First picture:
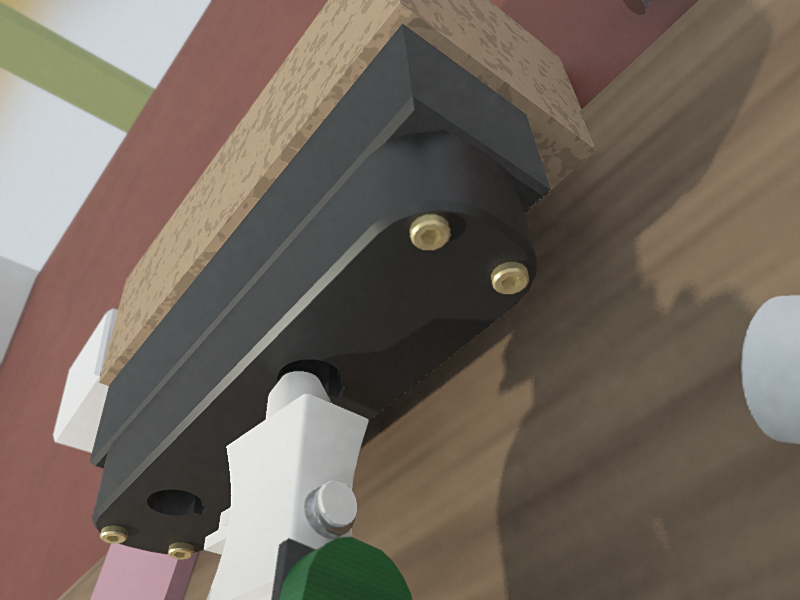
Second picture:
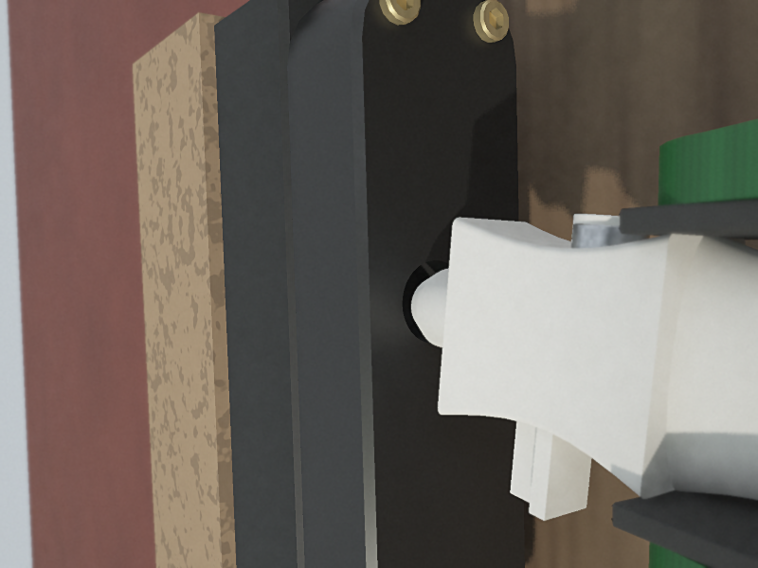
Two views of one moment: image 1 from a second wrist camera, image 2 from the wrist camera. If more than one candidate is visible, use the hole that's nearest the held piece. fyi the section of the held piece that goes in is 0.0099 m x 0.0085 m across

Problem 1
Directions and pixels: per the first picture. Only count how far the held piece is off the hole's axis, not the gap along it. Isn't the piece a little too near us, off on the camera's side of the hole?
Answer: Yes
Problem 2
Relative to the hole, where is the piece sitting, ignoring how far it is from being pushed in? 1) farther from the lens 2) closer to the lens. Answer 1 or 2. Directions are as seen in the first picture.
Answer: 2
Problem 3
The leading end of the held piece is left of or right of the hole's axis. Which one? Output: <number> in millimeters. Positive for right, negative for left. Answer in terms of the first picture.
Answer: -1.3
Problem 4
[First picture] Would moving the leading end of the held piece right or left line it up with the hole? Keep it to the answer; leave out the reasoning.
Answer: right
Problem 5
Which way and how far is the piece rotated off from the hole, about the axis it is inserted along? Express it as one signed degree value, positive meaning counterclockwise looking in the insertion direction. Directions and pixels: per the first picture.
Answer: -3°
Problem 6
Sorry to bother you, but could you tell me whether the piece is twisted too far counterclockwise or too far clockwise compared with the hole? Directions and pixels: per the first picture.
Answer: Clockwise
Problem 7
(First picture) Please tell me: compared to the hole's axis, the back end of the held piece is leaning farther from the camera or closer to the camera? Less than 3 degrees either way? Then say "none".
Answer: farther
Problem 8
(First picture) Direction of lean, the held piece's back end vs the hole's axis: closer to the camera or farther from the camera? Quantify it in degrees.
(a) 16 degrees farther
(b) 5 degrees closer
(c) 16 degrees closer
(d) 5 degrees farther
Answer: d
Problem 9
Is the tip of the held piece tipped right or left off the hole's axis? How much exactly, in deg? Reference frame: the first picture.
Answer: 3 degrees right
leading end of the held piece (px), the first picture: (300, 382)
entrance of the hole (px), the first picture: (309, 379)
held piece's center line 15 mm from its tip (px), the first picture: (291, 479)
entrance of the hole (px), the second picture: (435, 301)
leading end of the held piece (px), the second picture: (431, 303)
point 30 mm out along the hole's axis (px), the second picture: (684, 321)
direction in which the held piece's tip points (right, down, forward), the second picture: [-0.58, -0.12, 0.80]
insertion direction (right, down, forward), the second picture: [-0.58, -0.03, 0.82]
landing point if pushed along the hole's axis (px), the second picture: (425, 303)
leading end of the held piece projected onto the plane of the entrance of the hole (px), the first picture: (300, 376)
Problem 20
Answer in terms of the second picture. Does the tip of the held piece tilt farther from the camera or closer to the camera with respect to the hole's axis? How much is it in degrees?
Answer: 1 degree closer
